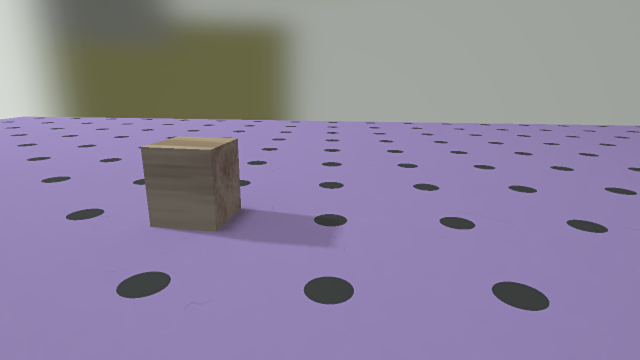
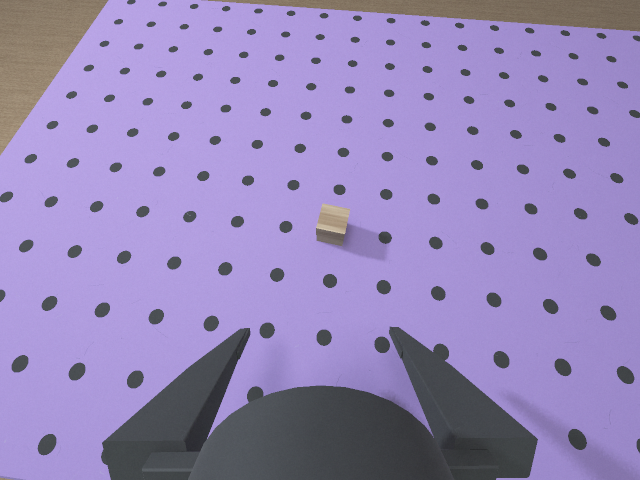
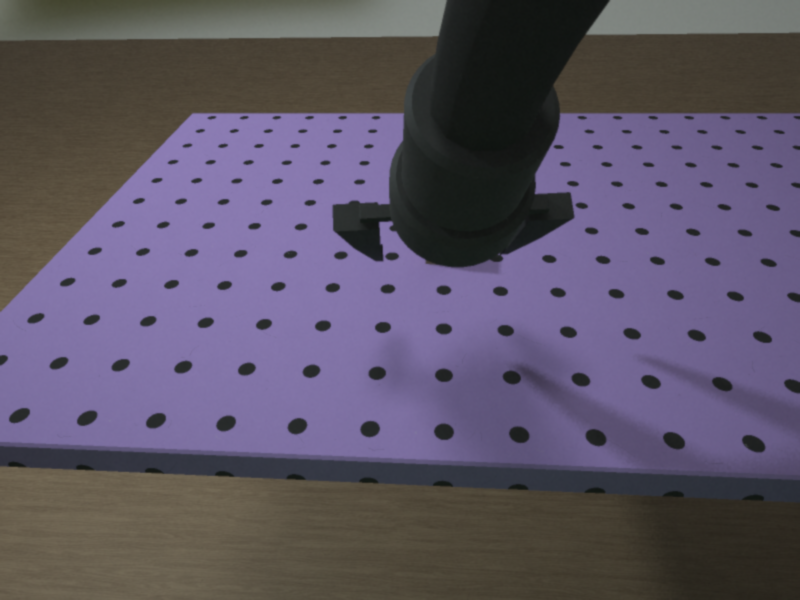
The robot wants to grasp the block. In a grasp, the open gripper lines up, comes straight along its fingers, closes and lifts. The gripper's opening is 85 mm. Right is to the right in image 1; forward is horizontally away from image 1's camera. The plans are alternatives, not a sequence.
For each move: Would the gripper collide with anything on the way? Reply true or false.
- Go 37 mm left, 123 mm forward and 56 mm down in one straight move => true
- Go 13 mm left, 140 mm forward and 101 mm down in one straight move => true
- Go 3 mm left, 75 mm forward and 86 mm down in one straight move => true
